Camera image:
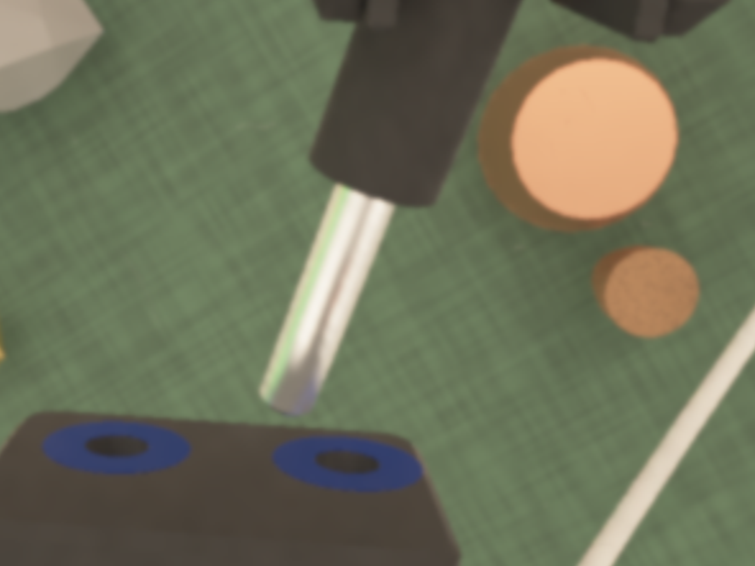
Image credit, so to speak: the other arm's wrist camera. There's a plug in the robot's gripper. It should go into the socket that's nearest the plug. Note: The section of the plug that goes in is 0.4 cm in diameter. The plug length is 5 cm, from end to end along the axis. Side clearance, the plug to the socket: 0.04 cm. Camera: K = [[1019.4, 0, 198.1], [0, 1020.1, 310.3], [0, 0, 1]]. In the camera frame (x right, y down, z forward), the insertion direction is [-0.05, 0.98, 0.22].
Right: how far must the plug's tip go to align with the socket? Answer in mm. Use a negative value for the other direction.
+4.8
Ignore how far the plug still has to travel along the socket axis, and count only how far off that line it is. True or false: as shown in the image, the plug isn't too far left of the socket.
False
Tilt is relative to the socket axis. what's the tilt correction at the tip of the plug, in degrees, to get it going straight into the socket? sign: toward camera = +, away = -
+13°
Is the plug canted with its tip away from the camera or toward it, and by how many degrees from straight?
Tip away from the camera, 13°
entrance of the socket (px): x=347, y=462
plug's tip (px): x=283, y=404
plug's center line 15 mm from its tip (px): x=356, y=218
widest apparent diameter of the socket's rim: 67 px
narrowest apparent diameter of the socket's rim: 23 px
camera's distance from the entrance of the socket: 7.5 cm
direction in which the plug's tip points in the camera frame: [-0.28, 0.85, 0.45]
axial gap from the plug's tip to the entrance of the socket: 4.0 mm
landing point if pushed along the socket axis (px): x=280, y=457
